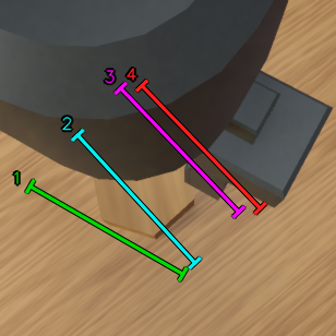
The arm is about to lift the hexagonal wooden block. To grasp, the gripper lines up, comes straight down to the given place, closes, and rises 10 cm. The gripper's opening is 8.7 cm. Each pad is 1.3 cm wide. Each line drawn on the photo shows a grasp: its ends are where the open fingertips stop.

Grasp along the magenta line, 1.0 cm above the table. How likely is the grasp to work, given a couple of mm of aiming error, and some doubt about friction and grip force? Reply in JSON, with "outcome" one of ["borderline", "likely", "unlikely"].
{"outcome": "unlikely"}
